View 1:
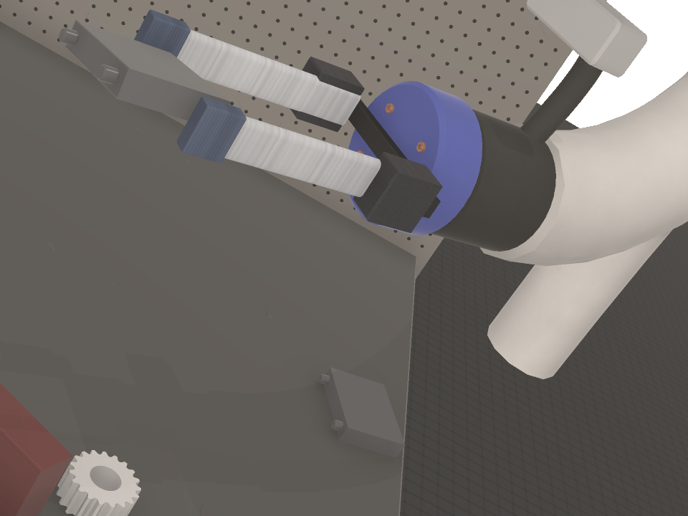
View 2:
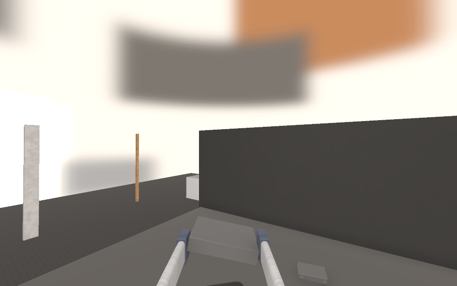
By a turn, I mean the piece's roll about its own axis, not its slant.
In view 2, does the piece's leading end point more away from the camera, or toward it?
Away

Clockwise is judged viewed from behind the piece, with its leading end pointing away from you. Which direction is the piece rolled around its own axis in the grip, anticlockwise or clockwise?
Clockwise

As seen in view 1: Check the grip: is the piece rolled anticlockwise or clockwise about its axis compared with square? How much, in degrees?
12° anticlockwise

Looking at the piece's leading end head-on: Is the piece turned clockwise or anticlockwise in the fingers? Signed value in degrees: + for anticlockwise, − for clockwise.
12
